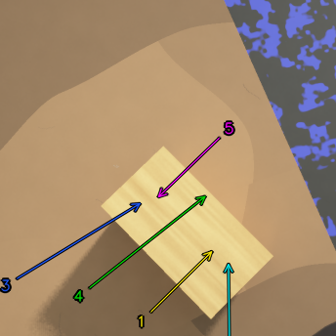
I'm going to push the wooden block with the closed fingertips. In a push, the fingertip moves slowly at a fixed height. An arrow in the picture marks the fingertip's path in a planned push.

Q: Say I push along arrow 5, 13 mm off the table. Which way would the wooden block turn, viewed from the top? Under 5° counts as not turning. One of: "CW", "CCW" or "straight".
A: CCW
